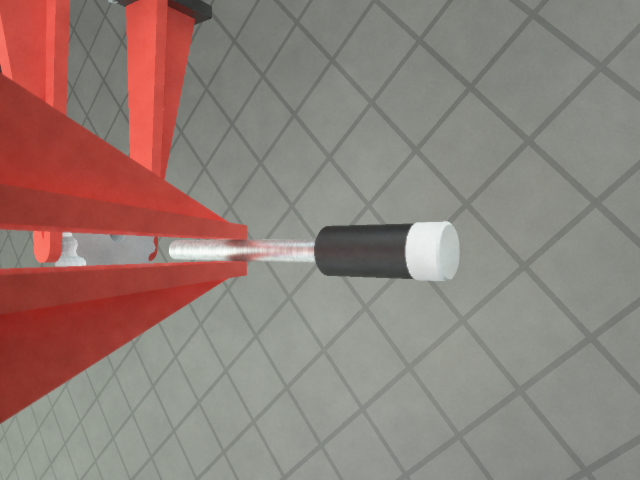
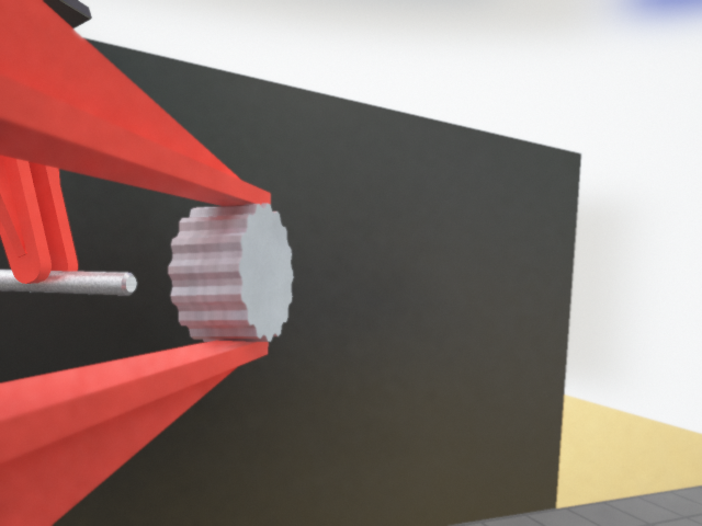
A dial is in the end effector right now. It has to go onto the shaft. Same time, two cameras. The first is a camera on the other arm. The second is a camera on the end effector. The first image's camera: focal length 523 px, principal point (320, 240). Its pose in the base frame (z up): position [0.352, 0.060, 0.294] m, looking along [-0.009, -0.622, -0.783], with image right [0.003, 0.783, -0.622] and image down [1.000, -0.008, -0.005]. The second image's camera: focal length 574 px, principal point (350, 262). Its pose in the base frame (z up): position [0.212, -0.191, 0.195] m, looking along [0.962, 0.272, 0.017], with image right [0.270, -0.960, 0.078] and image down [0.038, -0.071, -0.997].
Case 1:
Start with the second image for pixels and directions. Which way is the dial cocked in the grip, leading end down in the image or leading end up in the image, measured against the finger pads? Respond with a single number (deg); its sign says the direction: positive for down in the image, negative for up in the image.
3
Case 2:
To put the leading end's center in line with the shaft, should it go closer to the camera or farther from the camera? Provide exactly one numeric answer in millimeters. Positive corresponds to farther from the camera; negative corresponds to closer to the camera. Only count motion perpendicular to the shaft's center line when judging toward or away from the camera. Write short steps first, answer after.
The second image: leading end at (205, 274), shaft at (131, 284)
The first image: leading end at (117, 232), shaft at (175, 250)
Let g be the gap along the axis, d the offset away from the second image's camera, and s the offset downward in the second image
s ≈ -3.3 mm
In the second image it looks 18.2 mm out along the axis: 0.8 g + 0.6 d + 0.01 s = 18.2
In the first image it looks -6.1 mm across the axis (down is positive): 1.0 d - 0.02 s = -6.1
Solving: g = 27.4 mm, d = -6.2 mm
=> 6.2
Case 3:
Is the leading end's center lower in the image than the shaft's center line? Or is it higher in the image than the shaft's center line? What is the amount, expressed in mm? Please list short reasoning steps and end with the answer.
Leading end at (205, 274), shaft at (131, 284)
Gap along the axis ≈ 27.3 mm
Pushed straight on, it lands at (117, 272)
Its miss has a component of 11.7 px up in the image
Scale that way ≈ 3.55 px/mm
Offset = 11.7 / 3.55 = 3.3 mm
=> higher, 3.3 mm
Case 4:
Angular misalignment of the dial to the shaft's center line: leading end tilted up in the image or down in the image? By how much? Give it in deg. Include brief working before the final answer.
Leading end at (205, 274)
10 mm back along its center line: (240, 272)
If it were straight, that would be at (240, 275)
The difference has a component of 2.1 px up in the image
At about 3.86 px/mm, that's 2.1 / 3.86 = 0.5 mm
Its tail end leans asin(0.5 / 10) = 3° that way, so its leading end points down in the image
=> down, 3°
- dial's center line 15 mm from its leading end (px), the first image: (92, 234)
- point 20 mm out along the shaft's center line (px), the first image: (138, 249)
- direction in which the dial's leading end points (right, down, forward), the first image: [0.85, -0.03, -0.53]
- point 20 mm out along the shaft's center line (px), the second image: (193, 286)
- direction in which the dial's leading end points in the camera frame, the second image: [-0.97, 0.04, 0.25]
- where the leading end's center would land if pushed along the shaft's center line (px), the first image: (166, 231)
